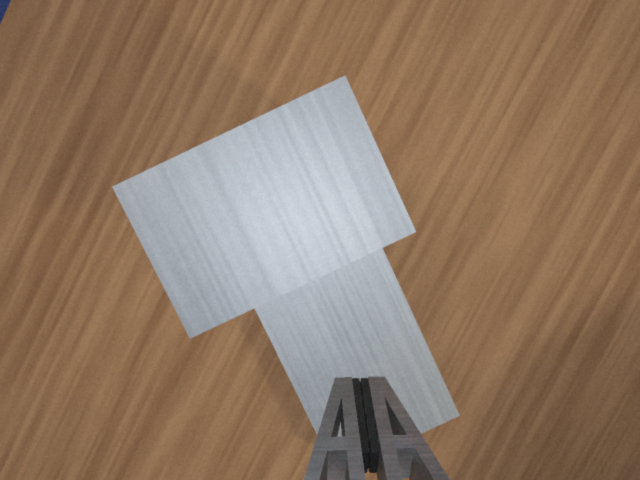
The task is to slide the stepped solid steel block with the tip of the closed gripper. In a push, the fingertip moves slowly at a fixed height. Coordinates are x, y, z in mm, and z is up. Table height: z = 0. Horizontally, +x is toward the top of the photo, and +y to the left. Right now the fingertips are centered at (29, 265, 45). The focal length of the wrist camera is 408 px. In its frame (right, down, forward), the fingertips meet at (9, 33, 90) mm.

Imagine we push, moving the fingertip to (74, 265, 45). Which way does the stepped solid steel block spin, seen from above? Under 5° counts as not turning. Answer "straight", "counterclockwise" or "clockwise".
counterclockwise
